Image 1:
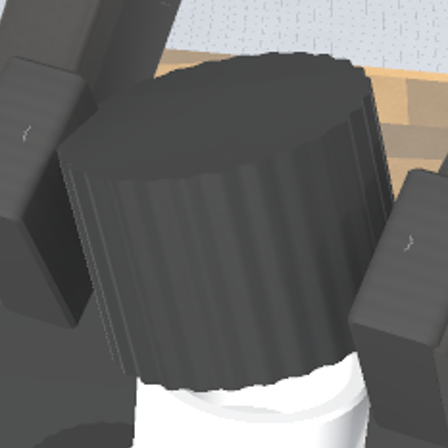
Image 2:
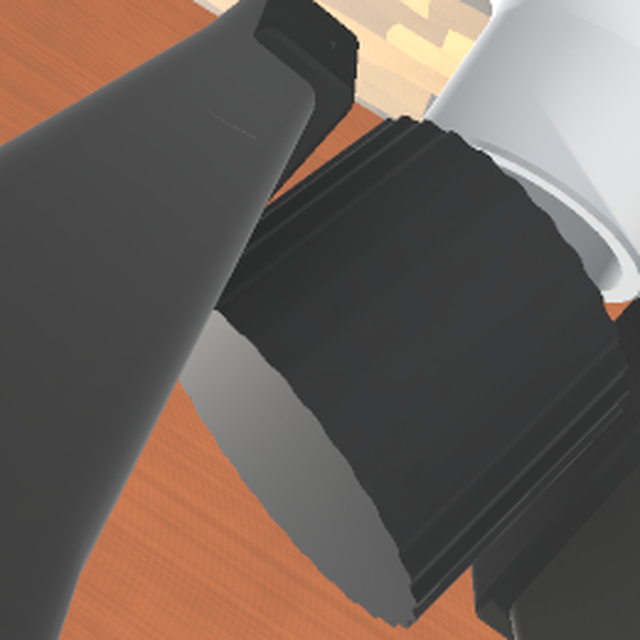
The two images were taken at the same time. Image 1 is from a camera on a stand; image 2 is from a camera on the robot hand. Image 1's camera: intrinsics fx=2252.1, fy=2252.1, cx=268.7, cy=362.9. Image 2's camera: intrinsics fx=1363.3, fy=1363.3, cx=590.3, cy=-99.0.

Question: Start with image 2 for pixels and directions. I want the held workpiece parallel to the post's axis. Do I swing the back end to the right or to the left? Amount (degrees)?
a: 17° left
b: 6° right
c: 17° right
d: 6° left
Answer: c
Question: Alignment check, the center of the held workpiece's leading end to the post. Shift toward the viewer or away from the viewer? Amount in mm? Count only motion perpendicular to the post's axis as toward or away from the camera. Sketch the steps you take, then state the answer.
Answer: Image 2: leading end at x=489, y=272, post at x=521, y=223
Image 1: leading end at x=260, y=315, post at x=257, y=356
Let g be the gap along the axis, d the offset away from image 2's camera, and s the offset to the right in image 2
s ≈ -0.1 mm
In image 2 it looks 4.8 mm out along the axis: 0.95 g + 0.32 d = 4.8
In image 1 it looks 4.2 mm out along the axis: 0.82 g - 0.57 d = 4.2
Solving: g = 5.1 mm, d = -0.1 mm
Answer: 0.1 mm away
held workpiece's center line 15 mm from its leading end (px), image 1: x=229, y=182
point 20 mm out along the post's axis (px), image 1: x=273, y=189
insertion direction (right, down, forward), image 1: [-0.08, 0.82, 0.57]
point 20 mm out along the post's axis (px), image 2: x=393, y=432
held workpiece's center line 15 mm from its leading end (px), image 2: x=352, y=390
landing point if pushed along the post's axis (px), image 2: x=520, y=222
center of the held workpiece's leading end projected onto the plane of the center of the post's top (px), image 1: x=256, y=356
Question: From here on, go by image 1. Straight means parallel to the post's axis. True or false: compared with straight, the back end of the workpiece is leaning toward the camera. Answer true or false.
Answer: false
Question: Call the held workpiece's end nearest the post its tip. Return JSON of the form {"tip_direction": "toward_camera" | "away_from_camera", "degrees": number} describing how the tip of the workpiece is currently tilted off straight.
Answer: {"tip_direction": "toward_camera", "degrees": 7}
